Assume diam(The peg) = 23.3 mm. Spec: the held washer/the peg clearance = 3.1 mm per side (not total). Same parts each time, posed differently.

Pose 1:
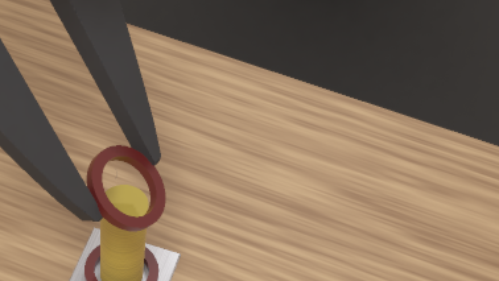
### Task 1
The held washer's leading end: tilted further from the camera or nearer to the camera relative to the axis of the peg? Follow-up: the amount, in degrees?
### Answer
10° further

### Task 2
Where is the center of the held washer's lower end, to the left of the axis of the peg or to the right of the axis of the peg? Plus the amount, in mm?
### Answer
1 mm left

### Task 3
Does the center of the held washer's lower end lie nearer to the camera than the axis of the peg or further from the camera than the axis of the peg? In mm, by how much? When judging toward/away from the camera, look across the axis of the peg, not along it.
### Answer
9 mm nearer

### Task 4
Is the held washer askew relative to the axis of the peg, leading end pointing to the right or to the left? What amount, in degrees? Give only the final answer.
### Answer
32° left

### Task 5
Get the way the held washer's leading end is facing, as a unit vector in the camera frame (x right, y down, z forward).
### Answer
[-0.57, 0.28, 0.77]

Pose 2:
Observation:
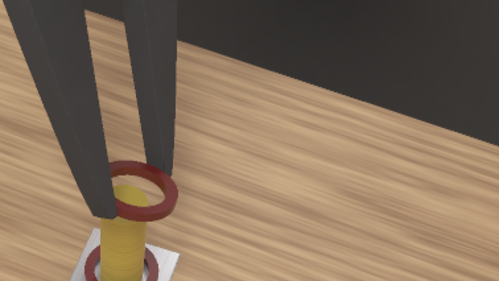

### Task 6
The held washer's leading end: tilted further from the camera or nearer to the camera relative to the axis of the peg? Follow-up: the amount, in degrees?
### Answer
14° nearer

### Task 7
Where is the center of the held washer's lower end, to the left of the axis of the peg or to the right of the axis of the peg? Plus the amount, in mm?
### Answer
5 mm right

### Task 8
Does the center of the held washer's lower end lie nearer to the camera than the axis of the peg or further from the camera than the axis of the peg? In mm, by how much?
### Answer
3 mm nearer

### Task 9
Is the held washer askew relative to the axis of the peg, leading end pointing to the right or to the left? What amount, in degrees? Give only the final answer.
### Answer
9° left

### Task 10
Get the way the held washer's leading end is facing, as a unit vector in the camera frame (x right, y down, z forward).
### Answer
[-0.21, 0.69, 0.69]

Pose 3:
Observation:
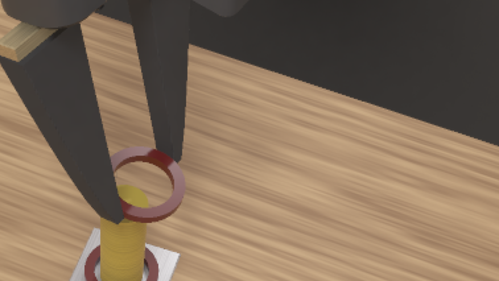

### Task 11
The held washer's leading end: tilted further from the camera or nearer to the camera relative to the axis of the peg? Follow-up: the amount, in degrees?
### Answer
4° further

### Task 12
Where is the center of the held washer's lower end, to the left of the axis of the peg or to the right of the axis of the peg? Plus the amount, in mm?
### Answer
8 mm right

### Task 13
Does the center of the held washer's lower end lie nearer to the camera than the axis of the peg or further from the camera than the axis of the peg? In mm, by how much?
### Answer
2 mm further

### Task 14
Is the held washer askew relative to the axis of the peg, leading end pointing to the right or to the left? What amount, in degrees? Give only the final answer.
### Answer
6° left

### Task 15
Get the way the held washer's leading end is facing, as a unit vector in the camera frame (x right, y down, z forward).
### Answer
[-0.15, 0.44, 0.88]

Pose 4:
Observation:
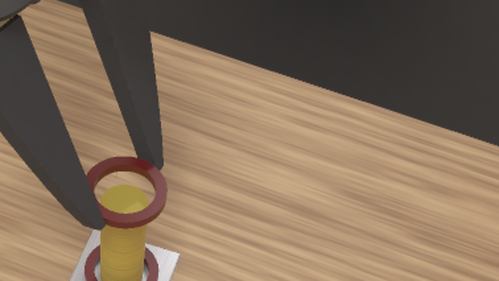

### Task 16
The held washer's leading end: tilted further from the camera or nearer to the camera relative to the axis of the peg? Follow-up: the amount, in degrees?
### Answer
0°

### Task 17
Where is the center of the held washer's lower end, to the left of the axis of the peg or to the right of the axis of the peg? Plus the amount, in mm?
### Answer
0 mm

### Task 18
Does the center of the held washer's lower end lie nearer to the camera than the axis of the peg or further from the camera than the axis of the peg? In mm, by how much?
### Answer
0 mm

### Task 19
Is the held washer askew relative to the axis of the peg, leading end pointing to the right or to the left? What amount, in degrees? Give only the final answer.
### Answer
0°

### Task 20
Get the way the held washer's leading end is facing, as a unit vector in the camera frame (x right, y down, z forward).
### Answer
[-0.05, 0.52, 0.85]

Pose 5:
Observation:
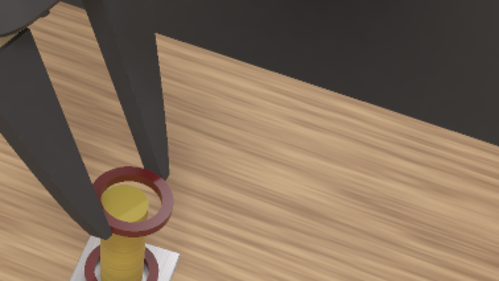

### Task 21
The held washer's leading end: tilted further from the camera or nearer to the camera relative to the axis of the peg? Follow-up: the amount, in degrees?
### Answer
2° nearer

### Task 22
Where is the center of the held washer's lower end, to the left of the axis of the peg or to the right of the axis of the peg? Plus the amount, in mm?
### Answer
3 mm right

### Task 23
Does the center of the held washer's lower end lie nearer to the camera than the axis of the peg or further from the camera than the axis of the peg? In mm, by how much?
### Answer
2 mm nearer

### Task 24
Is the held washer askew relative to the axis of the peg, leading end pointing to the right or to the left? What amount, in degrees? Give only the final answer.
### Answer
2° left

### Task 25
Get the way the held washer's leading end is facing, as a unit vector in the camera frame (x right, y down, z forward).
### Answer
[-0.09, 0.54, 0.83]

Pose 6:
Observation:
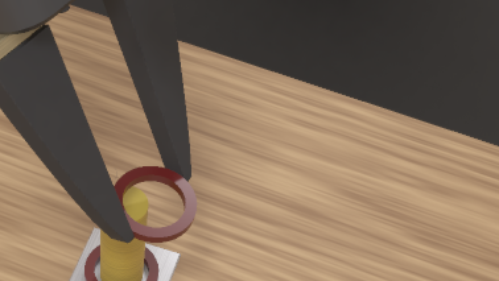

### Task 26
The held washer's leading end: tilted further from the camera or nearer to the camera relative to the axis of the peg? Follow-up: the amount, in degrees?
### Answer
3° further

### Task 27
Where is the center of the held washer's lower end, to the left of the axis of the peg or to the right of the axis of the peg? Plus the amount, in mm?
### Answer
14 mm right

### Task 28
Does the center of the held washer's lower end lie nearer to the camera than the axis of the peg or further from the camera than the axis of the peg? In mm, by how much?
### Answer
9 mm nearer

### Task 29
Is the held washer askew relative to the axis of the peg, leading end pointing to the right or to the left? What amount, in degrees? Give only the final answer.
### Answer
4° left

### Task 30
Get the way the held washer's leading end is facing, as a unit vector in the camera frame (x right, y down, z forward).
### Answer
[-0.12, 0.47, 0.88]

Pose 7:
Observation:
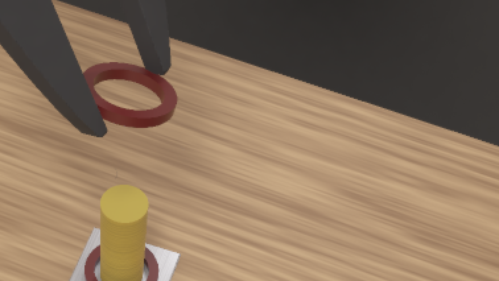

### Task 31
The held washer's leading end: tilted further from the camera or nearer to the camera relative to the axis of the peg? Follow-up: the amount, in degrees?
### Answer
14° nearer

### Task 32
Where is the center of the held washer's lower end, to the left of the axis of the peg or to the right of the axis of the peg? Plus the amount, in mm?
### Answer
1 mm left

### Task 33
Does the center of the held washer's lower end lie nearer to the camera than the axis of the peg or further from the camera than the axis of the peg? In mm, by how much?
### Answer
4 mm nearer

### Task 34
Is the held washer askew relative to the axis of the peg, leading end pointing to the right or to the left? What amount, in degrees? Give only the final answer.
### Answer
9° left

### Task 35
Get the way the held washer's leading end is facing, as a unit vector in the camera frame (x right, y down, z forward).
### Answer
[-0.21, 0.69, 0.69]

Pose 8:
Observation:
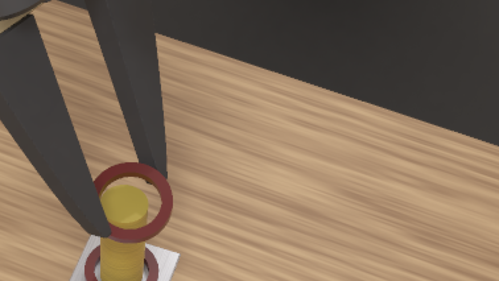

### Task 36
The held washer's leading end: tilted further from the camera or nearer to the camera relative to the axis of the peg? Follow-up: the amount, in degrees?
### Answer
13° further

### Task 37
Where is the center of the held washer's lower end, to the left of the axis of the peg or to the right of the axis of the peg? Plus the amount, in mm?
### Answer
3 mm right

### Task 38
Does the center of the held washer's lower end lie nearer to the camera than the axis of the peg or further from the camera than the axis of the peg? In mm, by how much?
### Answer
5 mm nearer

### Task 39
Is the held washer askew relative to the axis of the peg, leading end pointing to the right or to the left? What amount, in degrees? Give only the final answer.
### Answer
3° right

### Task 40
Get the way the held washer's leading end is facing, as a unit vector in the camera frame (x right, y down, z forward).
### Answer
[0.02, 0.32, 0.95]
